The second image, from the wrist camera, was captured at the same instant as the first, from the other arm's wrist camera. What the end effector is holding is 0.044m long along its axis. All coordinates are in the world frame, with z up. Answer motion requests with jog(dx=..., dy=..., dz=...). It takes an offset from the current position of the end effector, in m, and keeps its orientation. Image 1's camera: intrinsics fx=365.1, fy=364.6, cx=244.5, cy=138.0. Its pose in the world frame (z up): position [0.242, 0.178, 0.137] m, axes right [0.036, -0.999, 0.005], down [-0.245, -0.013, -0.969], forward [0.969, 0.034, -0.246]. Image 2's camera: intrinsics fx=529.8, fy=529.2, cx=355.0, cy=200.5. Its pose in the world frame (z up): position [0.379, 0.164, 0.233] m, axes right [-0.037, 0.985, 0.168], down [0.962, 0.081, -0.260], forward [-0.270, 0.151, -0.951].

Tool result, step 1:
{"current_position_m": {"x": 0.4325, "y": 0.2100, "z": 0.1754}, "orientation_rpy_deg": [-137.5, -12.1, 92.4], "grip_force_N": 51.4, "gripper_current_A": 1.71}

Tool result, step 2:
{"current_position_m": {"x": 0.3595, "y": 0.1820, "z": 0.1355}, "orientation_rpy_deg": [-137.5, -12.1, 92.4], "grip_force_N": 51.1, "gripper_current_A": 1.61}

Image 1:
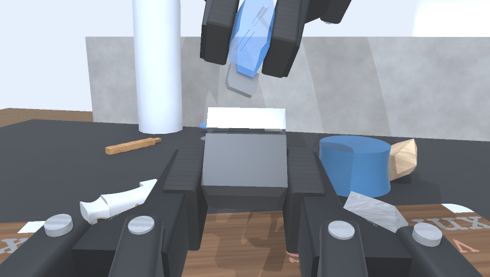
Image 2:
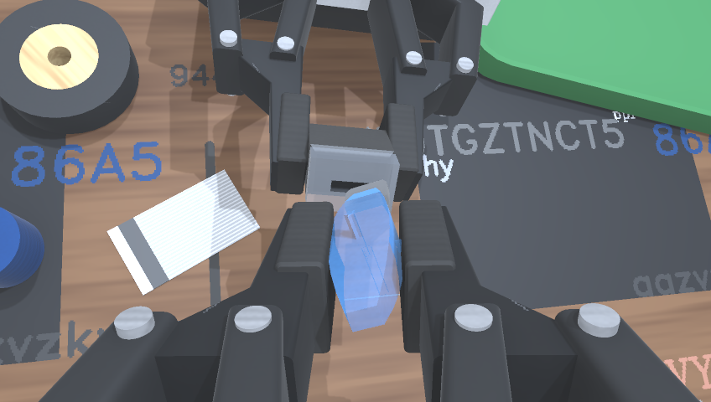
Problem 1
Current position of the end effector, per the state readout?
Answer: {"x": 0.3595, "y": 0.1820, "z": 0.1355}

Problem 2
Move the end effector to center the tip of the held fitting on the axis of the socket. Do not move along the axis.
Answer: jog(dx=0.0028, dy=-0.0022, dz=-0.0026)
